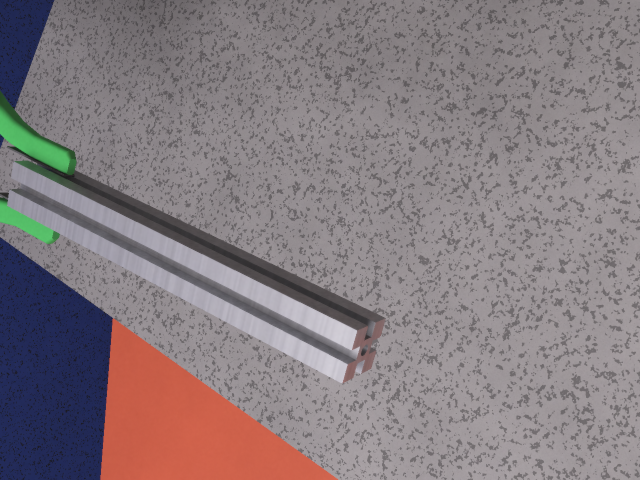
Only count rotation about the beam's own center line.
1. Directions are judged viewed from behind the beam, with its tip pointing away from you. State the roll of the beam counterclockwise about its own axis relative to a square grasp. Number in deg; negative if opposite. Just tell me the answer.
-5
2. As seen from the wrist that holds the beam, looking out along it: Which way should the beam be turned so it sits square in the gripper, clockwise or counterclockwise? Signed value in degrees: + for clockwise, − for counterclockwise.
-5
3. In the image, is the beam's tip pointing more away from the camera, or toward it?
toward
